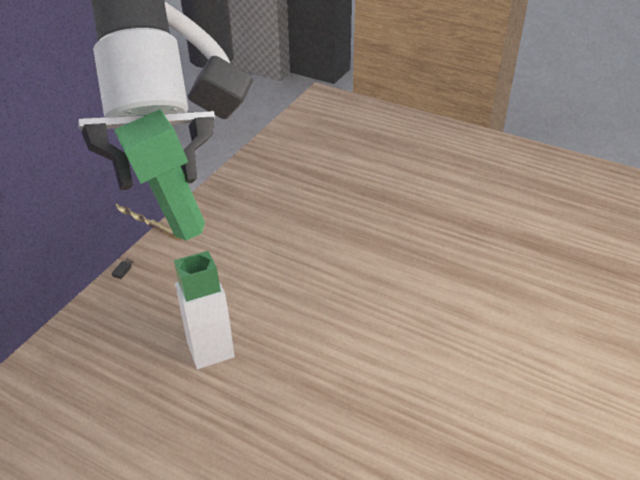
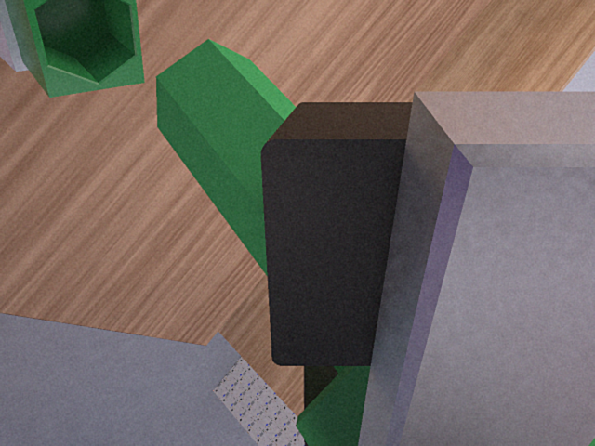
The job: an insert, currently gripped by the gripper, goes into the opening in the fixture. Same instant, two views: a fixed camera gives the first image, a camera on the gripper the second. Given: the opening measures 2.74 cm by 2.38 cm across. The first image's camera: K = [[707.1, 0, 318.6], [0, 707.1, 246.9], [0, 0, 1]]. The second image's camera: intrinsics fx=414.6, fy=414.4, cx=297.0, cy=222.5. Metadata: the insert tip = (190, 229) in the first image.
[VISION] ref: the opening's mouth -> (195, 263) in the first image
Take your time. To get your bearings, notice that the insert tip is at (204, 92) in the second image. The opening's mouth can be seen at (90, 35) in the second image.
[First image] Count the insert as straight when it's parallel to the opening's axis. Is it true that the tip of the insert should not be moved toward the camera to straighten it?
No
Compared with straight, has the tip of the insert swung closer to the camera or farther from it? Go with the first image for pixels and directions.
farther
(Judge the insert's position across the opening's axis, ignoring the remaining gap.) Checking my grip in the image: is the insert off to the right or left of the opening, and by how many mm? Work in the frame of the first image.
Right, 1.5 mm
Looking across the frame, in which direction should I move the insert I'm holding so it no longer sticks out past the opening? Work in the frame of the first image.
To the left.
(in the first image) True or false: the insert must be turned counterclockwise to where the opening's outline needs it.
False
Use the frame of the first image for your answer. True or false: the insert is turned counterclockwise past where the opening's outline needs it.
True
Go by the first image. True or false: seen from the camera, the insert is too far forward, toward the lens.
True
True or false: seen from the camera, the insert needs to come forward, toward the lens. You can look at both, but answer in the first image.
False
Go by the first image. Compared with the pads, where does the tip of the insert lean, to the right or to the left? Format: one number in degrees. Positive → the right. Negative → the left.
22
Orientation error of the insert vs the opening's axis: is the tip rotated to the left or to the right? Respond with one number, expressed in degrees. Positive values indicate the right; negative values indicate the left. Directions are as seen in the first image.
11
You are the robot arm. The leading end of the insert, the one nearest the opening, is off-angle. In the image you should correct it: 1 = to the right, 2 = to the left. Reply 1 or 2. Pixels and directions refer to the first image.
2
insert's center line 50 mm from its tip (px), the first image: (167, 181)
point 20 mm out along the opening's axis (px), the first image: (191, 245)
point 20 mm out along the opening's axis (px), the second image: (119, 62)
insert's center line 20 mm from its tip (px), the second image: (250, 148)
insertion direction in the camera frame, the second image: [-0.63, -0.58, 0.52]
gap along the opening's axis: 42.6 mm
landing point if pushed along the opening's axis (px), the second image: (128, 31)
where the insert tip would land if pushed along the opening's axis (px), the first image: (198, 270)
